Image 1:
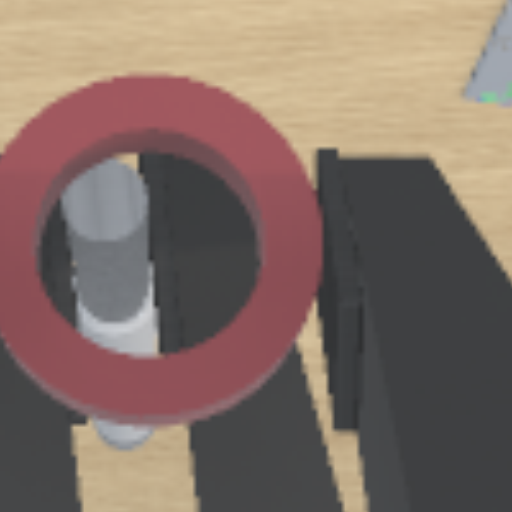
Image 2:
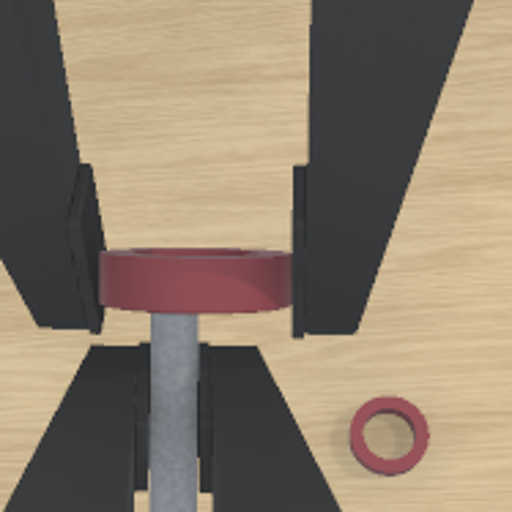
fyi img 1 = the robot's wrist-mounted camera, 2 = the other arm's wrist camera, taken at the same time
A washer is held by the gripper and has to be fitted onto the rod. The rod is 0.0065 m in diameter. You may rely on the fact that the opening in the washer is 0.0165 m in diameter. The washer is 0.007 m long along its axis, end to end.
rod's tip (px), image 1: (104,199)
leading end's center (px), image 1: (149,259)
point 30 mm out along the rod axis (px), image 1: (94,90)
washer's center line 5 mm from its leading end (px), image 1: (149,245)
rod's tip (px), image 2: (174,311)
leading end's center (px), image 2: (195,303)
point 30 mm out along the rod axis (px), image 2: (175,86)
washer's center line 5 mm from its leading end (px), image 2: (196,265)
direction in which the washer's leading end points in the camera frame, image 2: [-0.01, 1.00, 0.10]
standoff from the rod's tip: 1.6 mm
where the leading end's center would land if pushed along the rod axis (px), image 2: (195,316)
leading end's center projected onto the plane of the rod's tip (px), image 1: (149,263)
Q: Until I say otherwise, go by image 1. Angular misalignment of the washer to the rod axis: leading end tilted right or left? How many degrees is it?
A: 0.0°
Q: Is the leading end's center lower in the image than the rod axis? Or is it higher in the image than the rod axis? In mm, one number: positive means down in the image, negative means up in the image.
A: 4.9
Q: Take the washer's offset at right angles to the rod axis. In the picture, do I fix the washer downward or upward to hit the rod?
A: Fix it upward in the picture.
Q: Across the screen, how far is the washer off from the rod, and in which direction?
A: 3.3 mm to the right
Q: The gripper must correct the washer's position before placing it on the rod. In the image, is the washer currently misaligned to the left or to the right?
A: To the right
